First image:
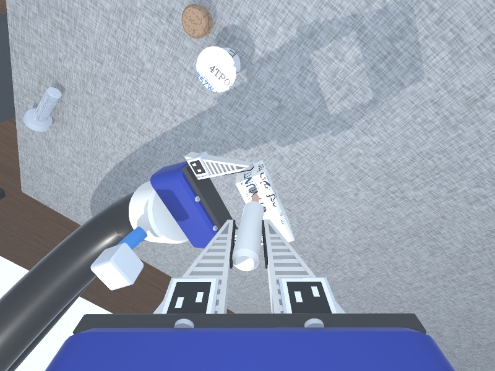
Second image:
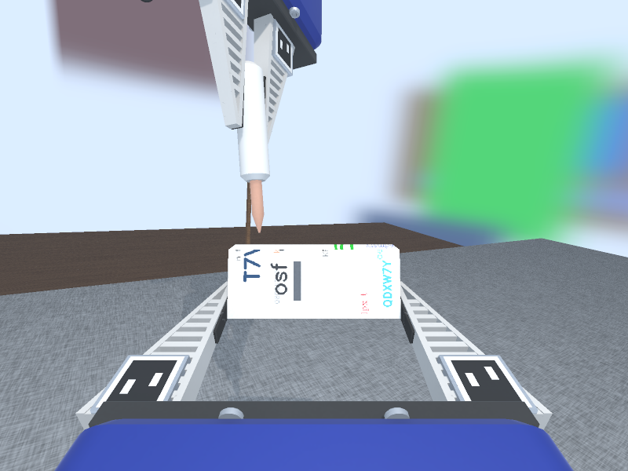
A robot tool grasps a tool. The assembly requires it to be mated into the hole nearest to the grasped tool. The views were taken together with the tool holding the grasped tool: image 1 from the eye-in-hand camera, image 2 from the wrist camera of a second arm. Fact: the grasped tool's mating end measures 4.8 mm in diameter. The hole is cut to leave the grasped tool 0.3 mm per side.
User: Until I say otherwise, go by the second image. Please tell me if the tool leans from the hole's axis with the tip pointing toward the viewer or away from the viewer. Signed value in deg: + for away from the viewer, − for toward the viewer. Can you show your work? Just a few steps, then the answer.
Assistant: Tip at (259, 232)
50 mm back along its center line: (250, 108)
If it were straight, that would be at (260, 112)
The difference has a component of 4.1 px toward the viewer
At about 1.17 px/mm, that's 4.1 / 1.17 = 3.5 mm
Its tail end leans asin(3.5 / 50) = 4° that way, so its tip points away from the viewer
Final answer: 4
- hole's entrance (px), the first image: (253, 190)
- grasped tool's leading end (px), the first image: (256, 193)
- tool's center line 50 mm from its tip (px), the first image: (248, 238)
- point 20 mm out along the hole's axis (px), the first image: (254, 205)
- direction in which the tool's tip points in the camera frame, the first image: [0.11, -0.40, 0.91]
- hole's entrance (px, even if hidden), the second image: (258, 245)
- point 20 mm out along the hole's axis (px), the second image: (258, 195)
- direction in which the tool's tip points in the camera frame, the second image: [0.07, 1.00, 0.02]
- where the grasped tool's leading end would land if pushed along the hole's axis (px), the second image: (259, 245)
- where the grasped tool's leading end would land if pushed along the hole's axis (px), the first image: (256, 189)
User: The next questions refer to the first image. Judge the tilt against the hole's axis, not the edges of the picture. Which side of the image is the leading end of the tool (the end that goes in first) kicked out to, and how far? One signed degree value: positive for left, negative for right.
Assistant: -6°
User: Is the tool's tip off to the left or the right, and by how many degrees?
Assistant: The right, 6°
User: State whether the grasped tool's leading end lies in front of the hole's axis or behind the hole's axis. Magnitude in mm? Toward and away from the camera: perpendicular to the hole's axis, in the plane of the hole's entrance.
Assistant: in front, 0.6 mm
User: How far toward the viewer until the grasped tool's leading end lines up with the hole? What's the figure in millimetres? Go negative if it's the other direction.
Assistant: -0.6
